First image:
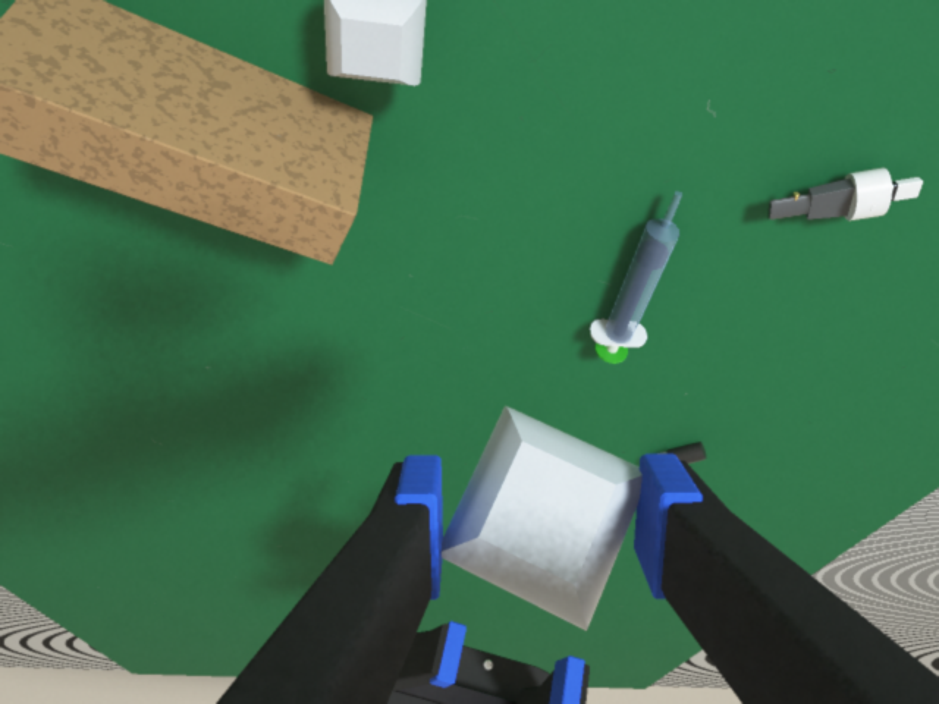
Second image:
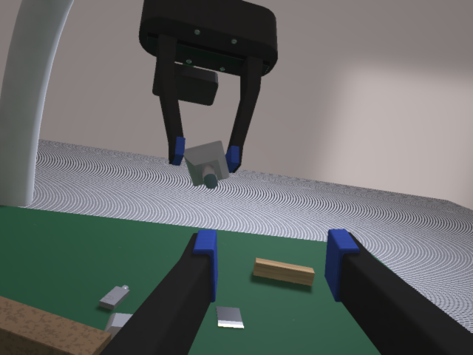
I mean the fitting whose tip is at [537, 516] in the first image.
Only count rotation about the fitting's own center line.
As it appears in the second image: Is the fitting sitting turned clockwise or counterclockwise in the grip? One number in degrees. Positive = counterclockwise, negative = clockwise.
26

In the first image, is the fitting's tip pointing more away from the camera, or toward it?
Away

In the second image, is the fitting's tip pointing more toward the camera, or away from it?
Toward
